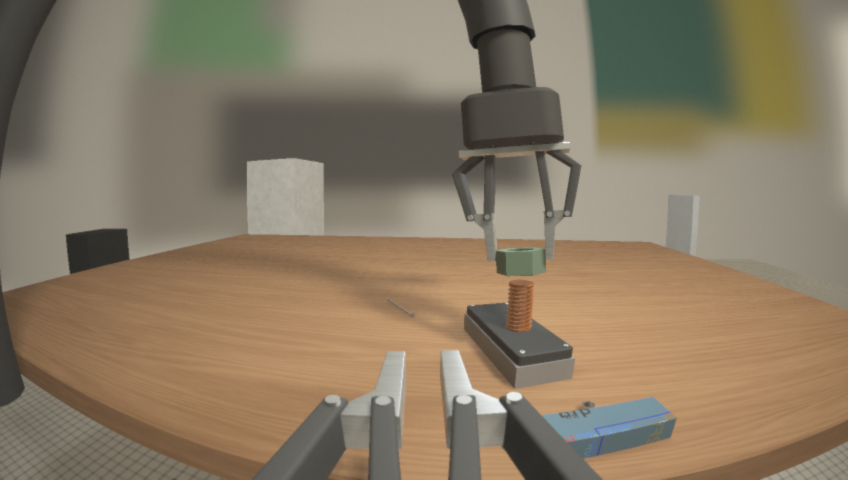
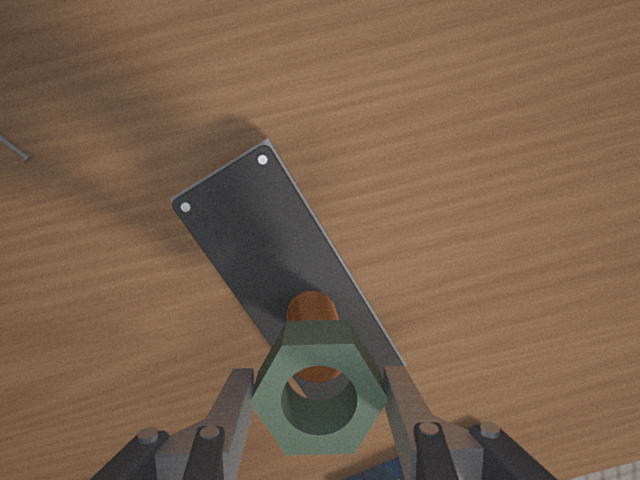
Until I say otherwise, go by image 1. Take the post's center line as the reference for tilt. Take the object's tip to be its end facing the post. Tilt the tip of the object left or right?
Left
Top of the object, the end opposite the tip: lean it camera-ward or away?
Camera-ward
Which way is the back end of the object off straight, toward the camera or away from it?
Away from the camera, by 4°.
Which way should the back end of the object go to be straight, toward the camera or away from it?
Toward the camera, by 4°.
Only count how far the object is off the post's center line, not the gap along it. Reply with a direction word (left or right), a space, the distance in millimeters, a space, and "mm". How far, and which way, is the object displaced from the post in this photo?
left 0.9 mm
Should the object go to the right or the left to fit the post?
It should go to the right.
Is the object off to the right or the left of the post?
It's off to the left.
